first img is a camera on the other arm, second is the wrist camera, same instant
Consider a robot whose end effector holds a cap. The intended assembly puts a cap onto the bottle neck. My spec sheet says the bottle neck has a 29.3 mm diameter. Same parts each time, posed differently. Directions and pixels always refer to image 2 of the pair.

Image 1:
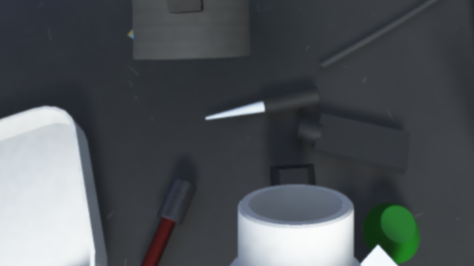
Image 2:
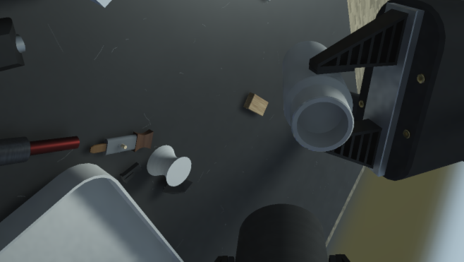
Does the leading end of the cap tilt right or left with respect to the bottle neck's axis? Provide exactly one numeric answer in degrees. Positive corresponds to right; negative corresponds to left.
0
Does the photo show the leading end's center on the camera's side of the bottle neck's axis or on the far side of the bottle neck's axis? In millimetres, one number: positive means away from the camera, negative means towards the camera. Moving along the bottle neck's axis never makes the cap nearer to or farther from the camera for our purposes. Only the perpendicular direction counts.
26
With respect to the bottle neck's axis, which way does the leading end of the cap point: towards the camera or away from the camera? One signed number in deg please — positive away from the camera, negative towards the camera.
-1
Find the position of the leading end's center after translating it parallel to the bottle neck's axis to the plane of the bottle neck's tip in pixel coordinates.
(280, 176)
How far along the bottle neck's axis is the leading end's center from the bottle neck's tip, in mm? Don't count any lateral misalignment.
37 mm

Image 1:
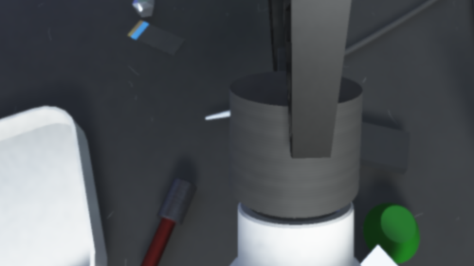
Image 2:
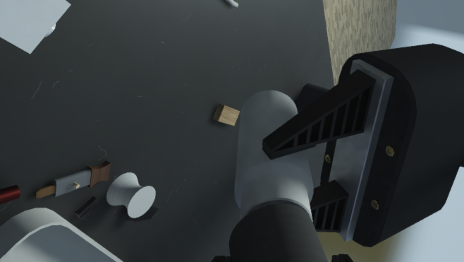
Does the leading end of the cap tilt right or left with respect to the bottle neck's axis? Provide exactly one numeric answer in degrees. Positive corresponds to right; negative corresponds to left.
-9
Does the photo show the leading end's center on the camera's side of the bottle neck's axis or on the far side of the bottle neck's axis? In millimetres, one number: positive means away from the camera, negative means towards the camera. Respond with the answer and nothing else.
0
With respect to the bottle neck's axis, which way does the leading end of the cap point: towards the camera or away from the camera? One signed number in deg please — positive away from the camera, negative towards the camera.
0
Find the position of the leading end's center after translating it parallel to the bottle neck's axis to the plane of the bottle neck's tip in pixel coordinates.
(271, 227)
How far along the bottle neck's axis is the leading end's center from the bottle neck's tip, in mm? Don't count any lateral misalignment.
4 mm

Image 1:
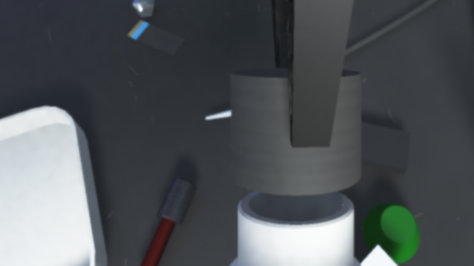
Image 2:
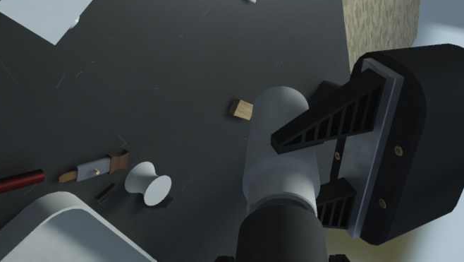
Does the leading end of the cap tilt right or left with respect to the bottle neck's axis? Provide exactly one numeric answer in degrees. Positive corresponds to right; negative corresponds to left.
0
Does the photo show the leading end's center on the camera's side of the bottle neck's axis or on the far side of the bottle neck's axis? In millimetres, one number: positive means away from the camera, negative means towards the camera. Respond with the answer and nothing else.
0
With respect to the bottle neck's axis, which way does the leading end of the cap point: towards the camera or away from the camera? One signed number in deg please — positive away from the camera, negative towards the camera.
0
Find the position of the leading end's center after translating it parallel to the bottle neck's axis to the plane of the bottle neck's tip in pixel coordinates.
(281, 219)
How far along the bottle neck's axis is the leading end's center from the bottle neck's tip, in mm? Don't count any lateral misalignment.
7 mm

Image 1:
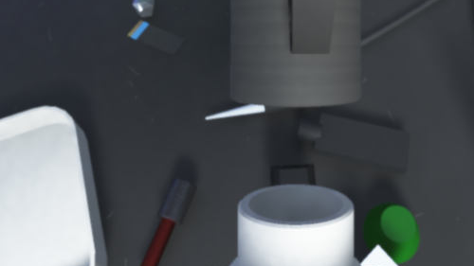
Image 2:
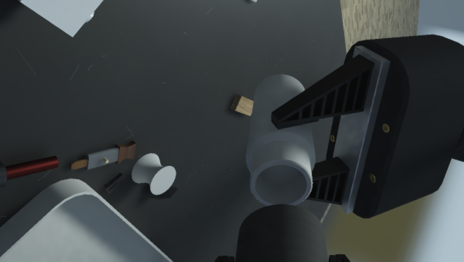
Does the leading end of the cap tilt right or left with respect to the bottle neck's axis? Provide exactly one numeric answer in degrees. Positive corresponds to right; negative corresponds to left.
0
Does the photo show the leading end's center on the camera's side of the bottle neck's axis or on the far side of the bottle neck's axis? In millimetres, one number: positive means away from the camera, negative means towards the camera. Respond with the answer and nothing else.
0
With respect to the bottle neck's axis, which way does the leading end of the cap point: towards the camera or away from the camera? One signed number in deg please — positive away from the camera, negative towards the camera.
0
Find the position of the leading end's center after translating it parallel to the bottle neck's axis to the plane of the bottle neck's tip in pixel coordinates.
(281, 185)
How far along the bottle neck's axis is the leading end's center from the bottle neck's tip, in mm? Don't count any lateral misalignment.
27 mm

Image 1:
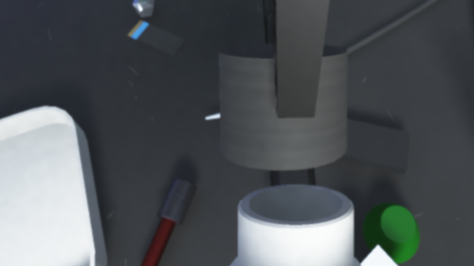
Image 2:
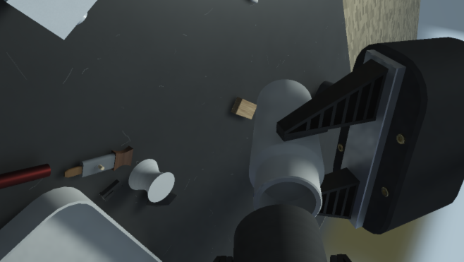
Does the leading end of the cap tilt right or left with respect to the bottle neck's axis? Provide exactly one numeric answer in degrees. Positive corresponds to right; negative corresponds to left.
-5
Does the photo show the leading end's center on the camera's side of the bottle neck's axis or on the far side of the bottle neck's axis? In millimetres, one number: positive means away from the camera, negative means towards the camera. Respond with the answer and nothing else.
3
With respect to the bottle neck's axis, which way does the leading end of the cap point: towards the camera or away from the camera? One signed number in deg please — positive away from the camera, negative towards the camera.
-1
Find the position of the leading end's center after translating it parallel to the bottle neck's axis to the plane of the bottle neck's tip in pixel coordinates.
(277, 208)
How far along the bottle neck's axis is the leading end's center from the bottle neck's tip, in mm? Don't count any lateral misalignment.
13 mm
